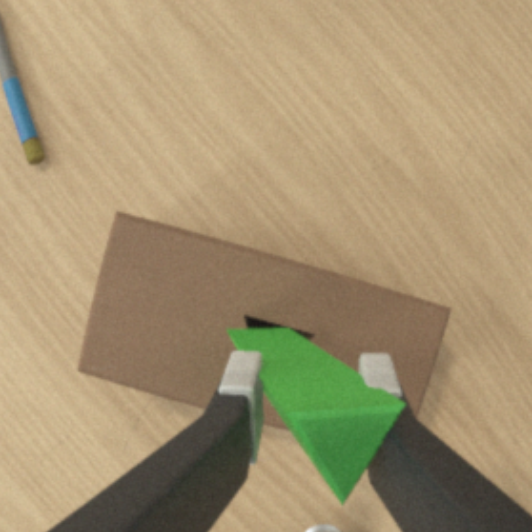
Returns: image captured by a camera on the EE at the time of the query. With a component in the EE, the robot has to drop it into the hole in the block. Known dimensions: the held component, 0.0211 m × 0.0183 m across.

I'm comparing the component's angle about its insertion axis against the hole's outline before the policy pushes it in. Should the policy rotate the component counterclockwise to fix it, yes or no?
No.
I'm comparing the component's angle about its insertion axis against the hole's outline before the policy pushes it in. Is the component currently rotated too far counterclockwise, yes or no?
Yes.
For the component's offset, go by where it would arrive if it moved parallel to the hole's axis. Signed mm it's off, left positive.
5.8 mm
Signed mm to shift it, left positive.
-5.8 mm
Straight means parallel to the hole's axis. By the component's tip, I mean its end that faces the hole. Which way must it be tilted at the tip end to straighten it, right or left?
right
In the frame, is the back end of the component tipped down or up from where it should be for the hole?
down
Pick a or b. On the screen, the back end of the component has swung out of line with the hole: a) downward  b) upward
a
